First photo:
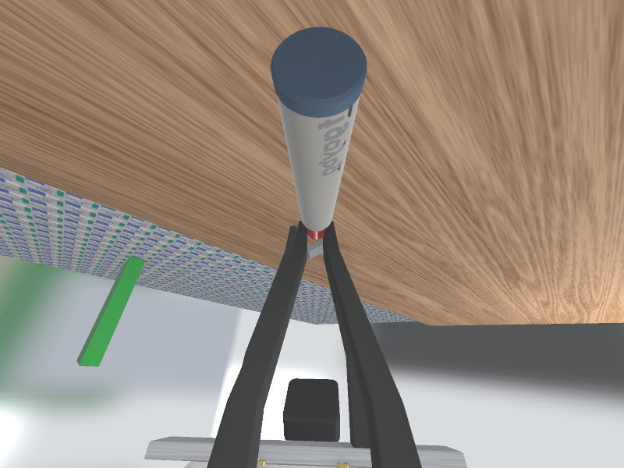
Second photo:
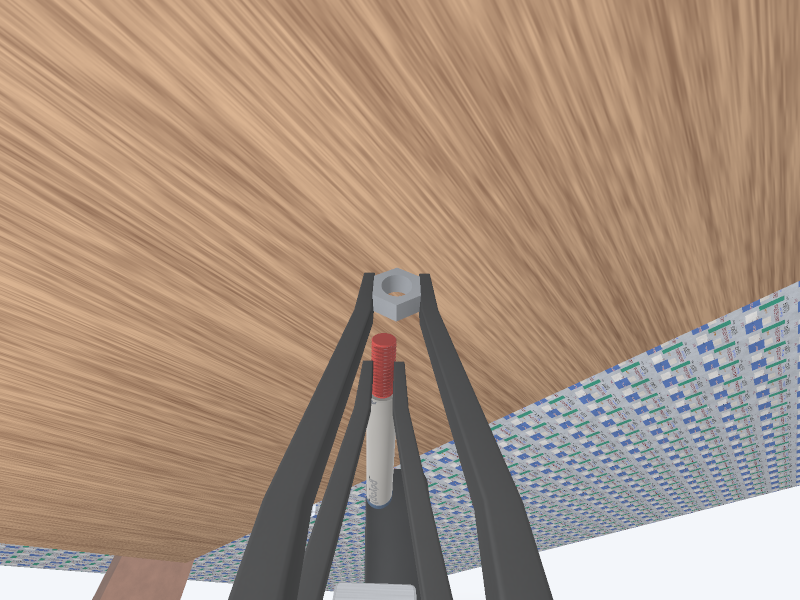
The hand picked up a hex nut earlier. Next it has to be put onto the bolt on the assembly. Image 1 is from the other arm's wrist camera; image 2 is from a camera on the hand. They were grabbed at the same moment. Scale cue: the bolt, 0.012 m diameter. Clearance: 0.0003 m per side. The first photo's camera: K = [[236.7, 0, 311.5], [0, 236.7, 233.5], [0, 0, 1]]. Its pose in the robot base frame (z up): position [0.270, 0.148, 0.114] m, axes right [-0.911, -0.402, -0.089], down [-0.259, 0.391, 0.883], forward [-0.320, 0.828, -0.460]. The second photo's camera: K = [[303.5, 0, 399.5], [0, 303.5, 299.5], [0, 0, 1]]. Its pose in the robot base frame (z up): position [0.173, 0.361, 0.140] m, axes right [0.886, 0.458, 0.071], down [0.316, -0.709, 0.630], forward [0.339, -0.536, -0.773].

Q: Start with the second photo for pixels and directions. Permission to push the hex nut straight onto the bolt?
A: No. Swing the hex nut's rear end 22° to the far side, pivoting on its leading end. Move the hex nut 5 mm left. Then push it straight on.
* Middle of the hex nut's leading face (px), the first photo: [309, 238]
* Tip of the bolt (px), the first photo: [316, 231]
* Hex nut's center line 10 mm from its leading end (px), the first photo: [310, 245]
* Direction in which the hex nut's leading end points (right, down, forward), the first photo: [-0.04, -0.58, -0.82]
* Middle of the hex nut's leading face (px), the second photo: [396, 302]
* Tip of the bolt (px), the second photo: [384, 339]
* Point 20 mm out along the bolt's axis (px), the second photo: [385, 299]
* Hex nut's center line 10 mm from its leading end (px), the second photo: [396, 285]
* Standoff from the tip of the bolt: 19 mm
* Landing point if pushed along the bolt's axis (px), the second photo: [394, 339]
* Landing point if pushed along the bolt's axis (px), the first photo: [308, 231]
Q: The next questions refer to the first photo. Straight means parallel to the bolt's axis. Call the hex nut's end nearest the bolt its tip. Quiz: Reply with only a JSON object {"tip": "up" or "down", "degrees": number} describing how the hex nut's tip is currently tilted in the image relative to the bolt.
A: {"tip": "up", "degrees": 22}
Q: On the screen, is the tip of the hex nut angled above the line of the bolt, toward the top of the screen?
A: Yes
